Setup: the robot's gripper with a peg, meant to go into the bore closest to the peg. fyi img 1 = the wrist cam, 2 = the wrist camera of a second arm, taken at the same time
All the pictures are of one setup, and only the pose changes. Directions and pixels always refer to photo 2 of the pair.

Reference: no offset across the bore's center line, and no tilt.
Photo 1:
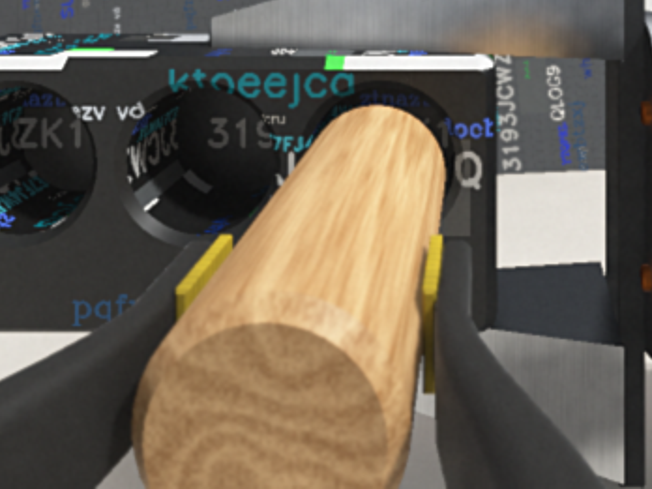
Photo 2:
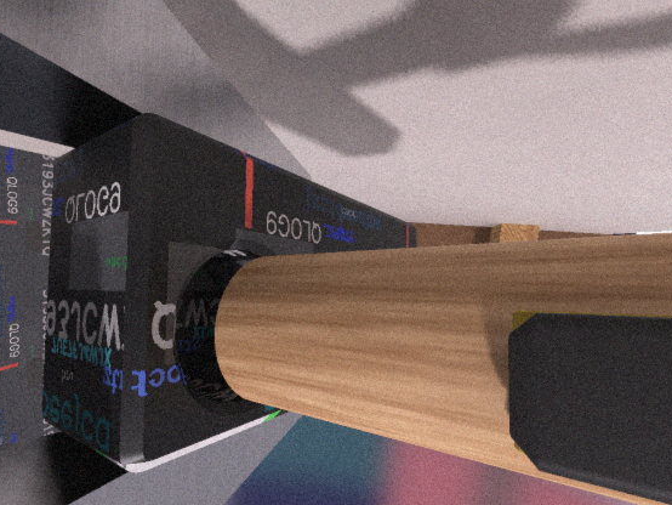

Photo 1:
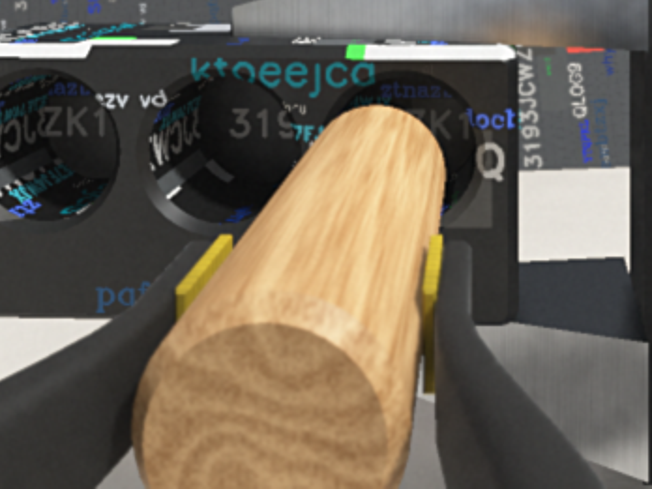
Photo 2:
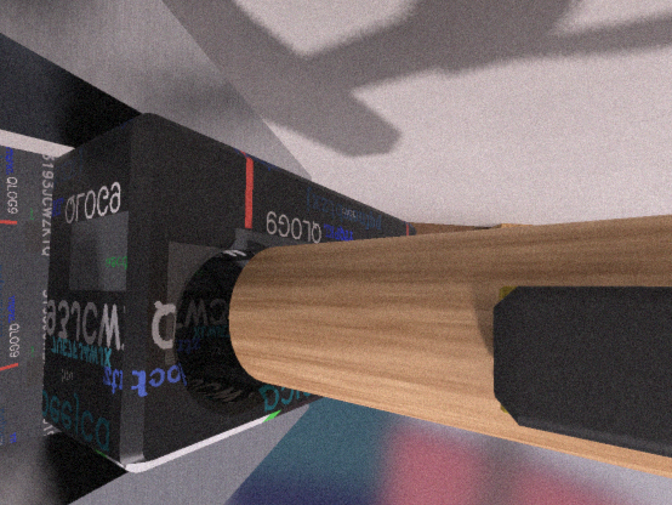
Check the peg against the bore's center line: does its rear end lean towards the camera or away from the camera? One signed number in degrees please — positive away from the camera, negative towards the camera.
-2
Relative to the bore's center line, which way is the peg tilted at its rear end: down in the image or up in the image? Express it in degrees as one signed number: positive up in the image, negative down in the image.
0
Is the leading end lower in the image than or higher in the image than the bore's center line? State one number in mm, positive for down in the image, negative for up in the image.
-2.8
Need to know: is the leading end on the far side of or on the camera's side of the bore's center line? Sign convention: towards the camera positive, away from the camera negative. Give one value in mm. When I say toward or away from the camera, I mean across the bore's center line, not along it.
-4.0
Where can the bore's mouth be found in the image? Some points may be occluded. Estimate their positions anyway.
(247, 325)
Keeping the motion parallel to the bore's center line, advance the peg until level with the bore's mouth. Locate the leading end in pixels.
(262, 312)

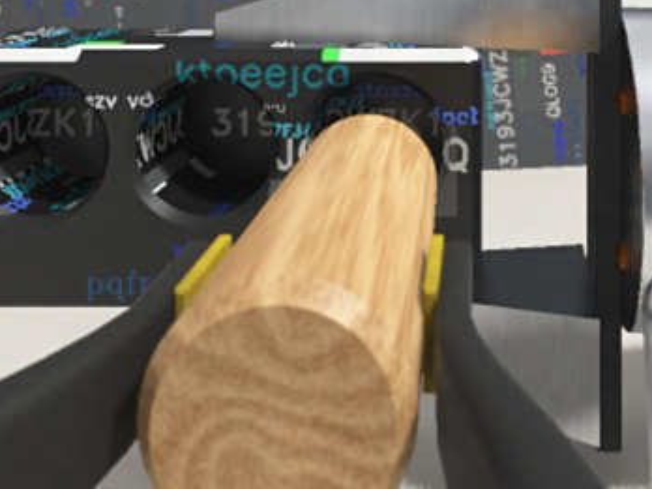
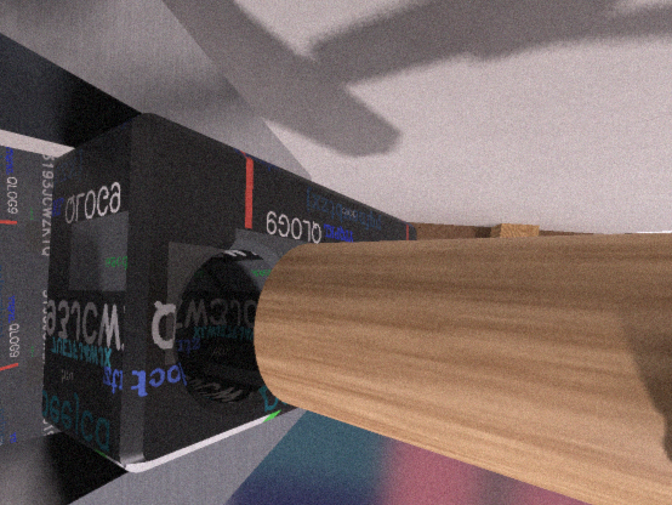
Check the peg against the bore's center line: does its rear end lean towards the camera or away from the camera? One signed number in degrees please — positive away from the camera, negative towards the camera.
-2
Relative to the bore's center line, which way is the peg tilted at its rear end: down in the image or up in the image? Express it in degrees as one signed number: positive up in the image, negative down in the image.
-3
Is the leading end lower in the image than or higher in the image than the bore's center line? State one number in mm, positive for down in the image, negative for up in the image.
-1.5
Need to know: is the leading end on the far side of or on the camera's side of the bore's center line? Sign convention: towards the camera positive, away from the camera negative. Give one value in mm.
1.4
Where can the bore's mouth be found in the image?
(247, 325)
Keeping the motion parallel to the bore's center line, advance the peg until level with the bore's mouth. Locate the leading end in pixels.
(243, 317)
